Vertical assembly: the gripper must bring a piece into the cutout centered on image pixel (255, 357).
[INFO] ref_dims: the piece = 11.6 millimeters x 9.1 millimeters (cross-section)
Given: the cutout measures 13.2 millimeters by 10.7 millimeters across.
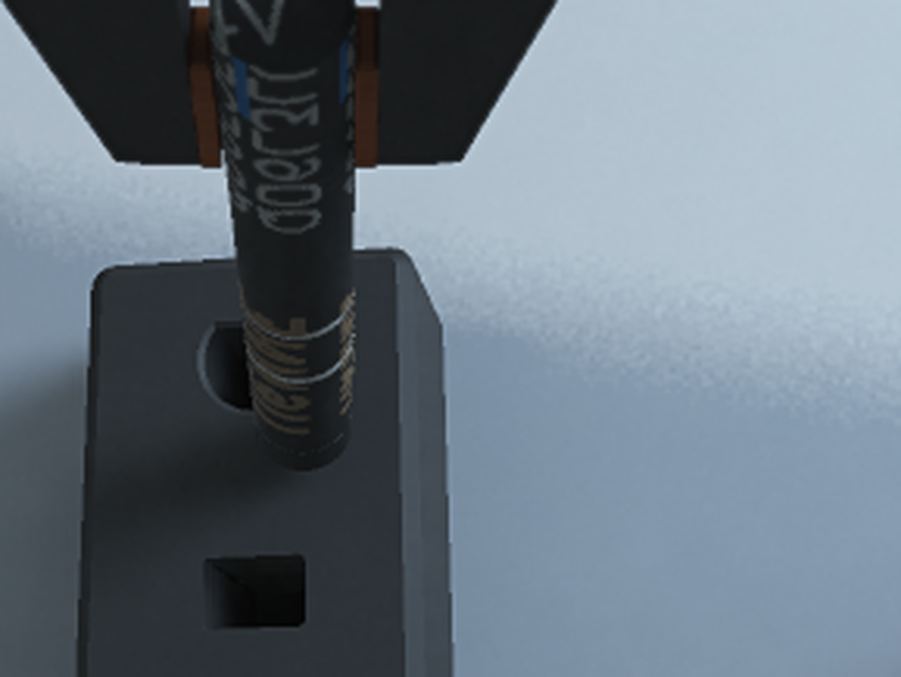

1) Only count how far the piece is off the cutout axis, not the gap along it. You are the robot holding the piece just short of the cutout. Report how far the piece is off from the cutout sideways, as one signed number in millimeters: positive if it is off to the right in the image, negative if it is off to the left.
+7 mm
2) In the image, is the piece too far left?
No
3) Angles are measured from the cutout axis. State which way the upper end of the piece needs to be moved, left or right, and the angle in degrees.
Left, 10 degrees
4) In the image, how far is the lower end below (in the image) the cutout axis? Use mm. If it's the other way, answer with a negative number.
9
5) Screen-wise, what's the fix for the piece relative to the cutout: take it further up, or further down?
Take it further up on the screen.
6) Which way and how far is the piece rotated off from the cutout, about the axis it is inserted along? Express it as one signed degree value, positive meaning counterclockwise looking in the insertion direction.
+11°
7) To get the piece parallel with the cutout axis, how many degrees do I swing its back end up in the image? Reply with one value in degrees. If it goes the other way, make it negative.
-8
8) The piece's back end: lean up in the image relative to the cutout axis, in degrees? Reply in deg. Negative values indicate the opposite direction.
8
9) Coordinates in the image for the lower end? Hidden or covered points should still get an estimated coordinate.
(304, 426)
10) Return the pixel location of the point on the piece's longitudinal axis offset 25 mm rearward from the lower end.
(299, 342)
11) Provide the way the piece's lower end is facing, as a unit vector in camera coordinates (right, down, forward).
[-0.01, 0.49, 0.87]
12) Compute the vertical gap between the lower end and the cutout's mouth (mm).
2
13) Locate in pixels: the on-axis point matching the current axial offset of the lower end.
(250, 352)
